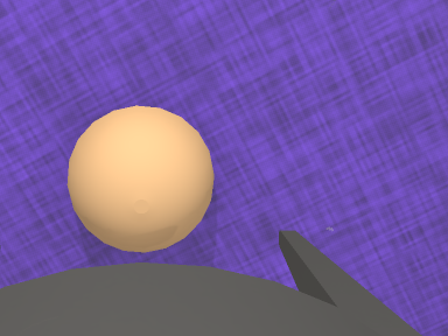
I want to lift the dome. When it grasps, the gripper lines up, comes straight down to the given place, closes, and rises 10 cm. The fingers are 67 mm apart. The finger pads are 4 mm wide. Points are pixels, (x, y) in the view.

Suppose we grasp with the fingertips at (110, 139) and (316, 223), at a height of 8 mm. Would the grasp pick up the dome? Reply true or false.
false
